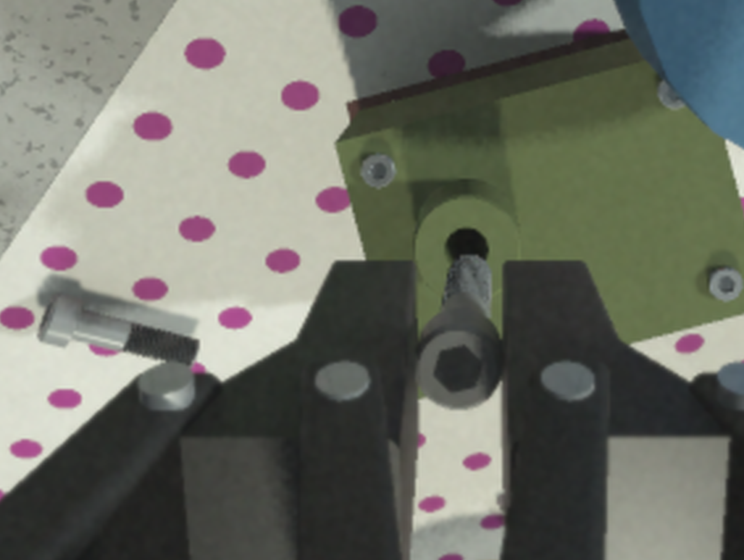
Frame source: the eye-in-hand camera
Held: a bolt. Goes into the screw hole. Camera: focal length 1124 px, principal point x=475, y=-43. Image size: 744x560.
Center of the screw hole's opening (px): x=466, y=249
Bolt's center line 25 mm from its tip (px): x=460, y=350
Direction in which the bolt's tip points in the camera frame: [0.04, -0.04, 1.00]
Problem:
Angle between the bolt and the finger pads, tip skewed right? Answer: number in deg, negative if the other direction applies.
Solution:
2
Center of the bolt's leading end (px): x=469, y=276
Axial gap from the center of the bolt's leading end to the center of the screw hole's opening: 10.0 mm
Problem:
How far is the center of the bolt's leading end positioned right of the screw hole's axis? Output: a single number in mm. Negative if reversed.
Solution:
0.6
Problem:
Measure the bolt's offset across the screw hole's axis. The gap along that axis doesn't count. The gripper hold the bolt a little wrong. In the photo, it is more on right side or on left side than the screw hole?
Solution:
Right side
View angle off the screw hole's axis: 15°
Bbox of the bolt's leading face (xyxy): [448, 254, 491, 298]
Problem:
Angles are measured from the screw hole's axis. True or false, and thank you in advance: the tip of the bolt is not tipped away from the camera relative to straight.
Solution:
True
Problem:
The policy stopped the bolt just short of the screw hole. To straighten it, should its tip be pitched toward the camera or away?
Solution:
Its tip should be pitched away from the camera.
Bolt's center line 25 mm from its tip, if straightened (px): x=466, y=344
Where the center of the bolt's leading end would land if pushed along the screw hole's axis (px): x=470, y=255
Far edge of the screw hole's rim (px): x=465, y=271
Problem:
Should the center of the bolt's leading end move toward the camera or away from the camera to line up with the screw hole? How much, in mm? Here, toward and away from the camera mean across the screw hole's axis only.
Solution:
Toward, 0.7 mm
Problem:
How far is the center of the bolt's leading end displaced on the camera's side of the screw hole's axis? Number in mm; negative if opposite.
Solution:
-0.7
